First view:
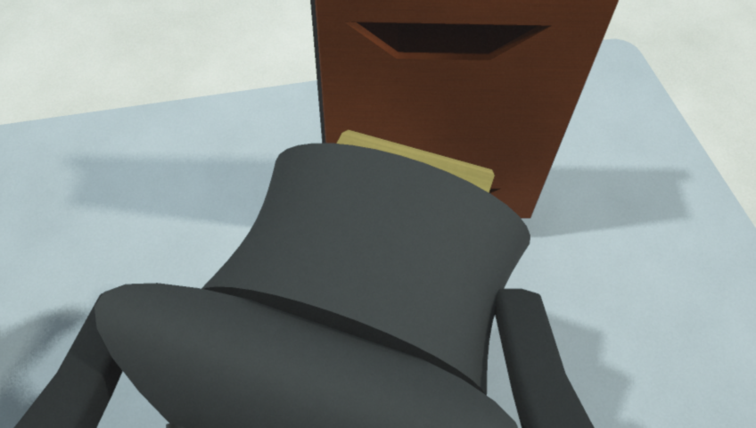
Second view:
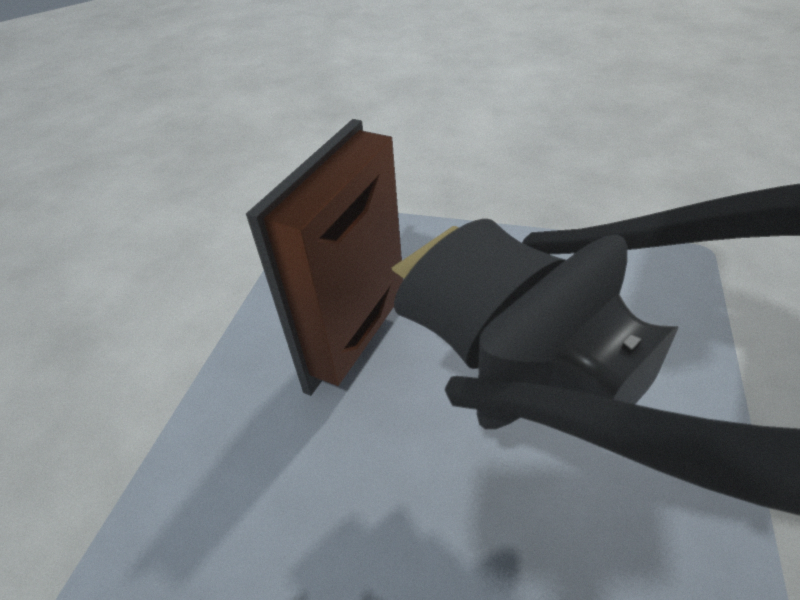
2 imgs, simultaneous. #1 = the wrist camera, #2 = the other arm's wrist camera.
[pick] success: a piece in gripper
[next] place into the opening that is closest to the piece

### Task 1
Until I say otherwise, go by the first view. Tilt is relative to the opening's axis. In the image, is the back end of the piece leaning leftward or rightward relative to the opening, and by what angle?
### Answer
Leftward, 19.8°

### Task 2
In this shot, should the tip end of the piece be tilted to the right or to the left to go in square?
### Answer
It should be tilted to the left.

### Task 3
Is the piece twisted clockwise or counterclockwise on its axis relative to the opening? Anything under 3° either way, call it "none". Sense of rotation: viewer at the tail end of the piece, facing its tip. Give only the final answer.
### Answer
none

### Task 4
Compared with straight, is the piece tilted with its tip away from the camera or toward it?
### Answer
It's tilted with its tip away from the camera.

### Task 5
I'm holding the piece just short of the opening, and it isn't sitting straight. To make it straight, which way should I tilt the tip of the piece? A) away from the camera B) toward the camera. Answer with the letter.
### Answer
B

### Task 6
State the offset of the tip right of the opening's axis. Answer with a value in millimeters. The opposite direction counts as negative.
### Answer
-7.2

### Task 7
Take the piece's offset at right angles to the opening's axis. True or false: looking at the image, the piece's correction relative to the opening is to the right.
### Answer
True

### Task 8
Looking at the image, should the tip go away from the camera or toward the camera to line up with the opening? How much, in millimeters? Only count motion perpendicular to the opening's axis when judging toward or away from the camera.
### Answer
0.9 mm away

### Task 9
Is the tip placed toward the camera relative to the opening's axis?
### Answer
Yes
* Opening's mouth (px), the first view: (445, 42)
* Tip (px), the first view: (417, 156)
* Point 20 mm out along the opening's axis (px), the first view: (451, 109)
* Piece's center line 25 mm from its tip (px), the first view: (372, 263)
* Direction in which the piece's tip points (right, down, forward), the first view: [0.34, -0.78, 0.52]
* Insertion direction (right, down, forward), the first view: [0.00, -0.83, 0.55]
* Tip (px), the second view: (423, 251)
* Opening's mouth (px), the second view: (351, 216)
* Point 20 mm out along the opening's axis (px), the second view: (400, 229)
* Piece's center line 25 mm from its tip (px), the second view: (479, 286)
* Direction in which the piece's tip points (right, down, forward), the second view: [-0.68, -0.49, 0.55]
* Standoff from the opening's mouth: 32.5 mm
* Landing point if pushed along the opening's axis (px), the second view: (341, 228)
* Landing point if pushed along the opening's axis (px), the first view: (412, 41)

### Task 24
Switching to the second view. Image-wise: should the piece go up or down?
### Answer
Up

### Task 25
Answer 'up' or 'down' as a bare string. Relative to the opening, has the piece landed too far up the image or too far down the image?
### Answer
down
